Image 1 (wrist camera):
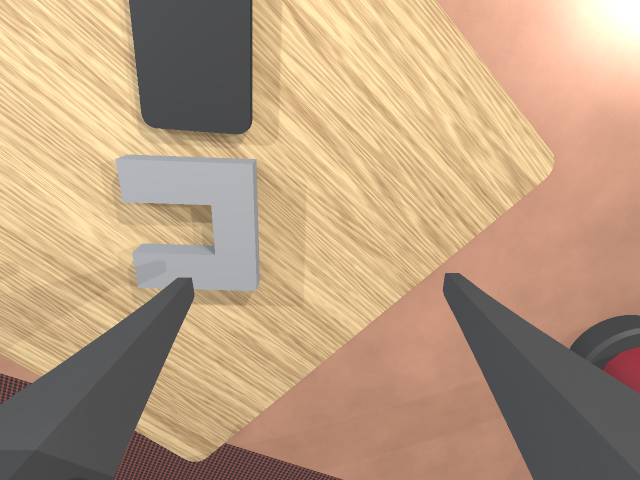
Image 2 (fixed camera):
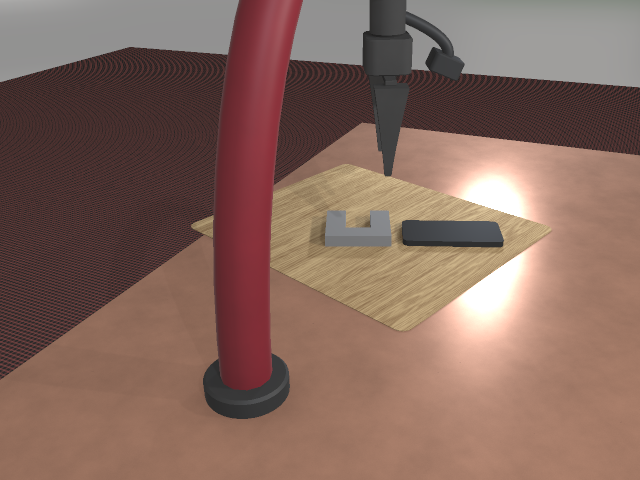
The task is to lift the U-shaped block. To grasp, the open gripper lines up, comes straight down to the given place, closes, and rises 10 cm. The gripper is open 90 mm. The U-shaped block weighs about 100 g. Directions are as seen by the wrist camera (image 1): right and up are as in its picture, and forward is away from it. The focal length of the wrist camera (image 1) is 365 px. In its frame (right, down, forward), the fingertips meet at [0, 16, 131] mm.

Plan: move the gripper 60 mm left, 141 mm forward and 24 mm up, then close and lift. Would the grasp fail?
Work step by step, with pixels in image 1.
Open fingertips: [178, 229] and [299, 227]
Their height above the table: 9 mm
Way in: clear.
The fingers overlap it by 8 mm from their tips.
Width at the pads: 29 mm
Once gripped, the pads press on it head-on.
Weight: about 100 g
Center of mass: [202, 226], 26 mm horizontally from the middle of where it's gripped
The pads can hold that.
Answer: No.

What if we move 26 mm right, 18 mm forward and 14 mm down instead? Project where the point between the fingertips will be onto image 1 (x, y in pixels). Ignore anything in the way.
[382, 312]

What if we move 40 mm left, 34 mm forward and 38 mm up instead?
[229, 191]
